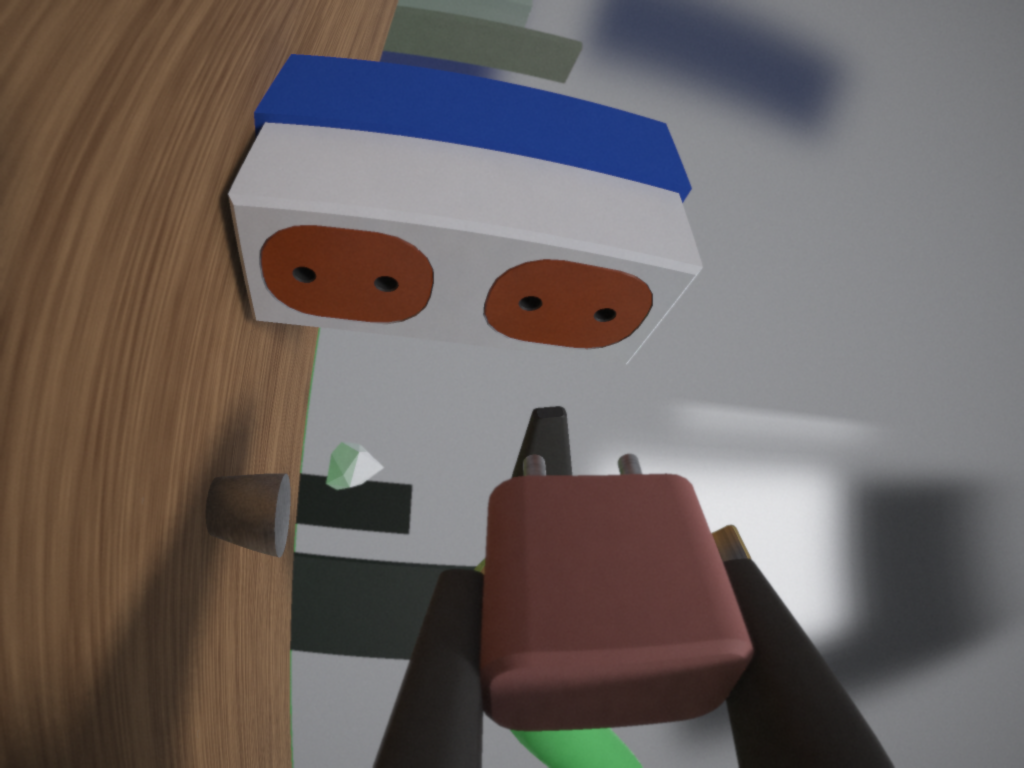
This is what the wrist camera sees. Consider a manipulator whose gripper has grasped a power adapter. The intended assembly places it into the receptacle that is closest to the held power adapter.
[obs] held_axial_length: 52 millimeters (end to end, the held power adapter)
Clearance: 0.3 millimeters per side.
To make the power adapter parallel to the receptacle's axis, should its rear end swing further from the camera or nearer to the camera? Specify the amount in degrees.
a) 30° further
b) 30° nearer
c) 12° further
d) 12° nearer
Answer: a
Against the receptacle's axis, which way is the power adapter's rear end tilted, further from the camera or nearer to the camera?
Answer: nearer
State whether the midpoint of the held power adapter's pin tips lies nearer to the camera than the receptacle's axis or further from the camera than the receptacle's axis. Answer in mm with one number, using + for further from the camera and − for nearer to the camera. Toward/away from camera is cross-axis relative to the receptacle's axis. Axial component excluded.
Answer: -1.4
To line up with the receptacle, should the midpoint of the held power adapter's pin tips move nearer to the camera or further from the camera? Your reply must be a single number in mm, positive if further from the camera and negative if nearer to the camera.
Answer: 1.4
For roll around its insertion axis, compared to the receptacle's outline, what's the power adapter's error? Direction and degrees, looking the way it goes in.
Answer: Counterclockwise 14°
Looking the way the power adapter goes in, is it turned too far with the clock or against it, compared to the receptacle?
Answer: Against it
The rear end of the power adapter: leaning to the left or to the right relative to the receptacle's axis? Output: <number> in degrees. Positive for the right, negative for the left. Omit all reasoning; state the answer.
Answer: 3
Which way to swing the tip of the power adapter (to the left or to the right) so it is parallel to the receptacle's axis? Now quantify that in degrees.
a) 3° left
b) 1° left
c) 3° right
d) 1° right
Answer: c
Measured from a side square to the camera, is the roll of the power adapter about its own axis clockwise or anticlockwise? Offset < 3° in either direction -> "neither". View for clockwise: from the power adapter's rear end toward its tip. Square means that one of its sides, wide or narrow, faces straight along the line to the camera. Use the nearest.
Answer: clockwise
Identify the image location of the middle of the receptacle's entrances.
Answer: (568, 309)
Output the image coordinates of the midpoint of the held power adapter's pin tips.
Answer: (581, 461)
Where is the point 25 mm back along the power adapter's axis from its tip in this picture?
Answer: (596, 553)
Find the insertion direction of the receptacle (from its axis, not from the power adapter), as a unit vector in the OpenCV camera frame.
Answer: [-0.02, -0.87, 0.50]
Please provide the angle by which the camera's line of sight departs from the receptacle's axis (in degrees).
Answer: 53
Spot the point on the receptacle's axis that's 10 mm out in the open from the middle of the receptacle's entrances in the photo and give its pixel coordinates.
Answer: (572, 343)
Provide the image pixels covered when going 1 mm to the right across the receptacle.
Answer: 4.2
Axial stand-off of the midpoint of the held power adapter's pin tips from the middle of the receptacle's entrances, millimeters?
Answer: 39.3 mm
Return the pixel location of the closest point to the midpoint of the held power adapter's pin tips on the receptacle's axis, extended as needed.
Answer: (582, 463)
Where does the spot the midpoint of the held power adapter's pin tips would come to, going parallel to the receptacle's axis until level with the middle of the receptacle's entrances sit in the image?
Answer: (567, 305)
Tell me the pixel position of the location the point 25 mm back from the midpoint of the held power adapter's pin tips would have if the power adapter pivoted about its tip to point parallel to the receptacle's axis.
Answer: (589, 584)
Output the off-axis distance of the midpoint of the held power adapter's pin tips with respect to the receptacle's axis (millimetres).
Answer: 1.5
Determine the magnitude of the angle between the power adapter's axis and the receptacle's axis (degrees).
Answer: 30
